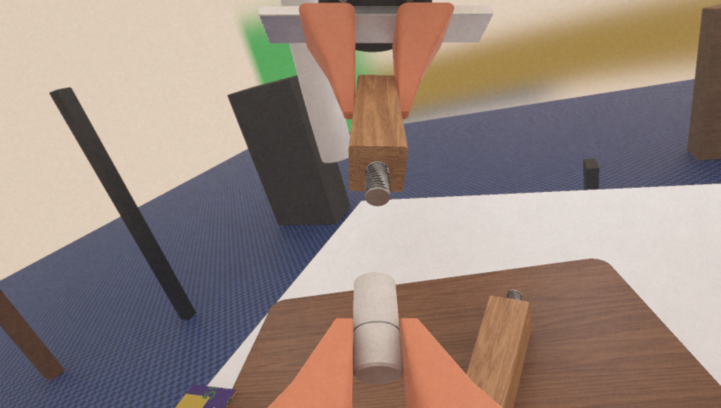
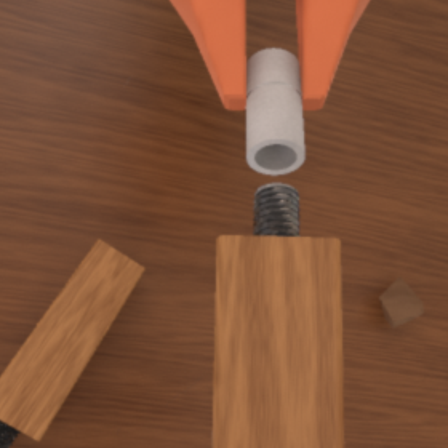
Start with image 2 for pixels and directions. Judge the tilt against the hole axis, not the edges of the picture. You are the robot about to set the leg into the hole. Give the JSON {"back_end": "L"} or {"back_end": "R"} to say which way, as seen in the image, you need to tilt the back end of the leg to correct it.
{"back_end": "R"}
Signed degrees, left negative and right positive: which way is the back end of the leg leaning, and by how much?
-2°
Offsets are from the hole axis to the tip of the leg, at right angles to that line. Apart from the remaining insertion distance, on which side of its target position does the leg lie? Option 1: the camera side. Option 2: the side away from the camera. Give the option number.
1
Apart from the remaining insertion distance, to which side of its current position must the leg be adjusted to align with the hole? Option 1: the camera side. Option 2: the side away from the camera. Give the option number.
2
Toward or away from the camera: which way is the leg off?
Toward the camera
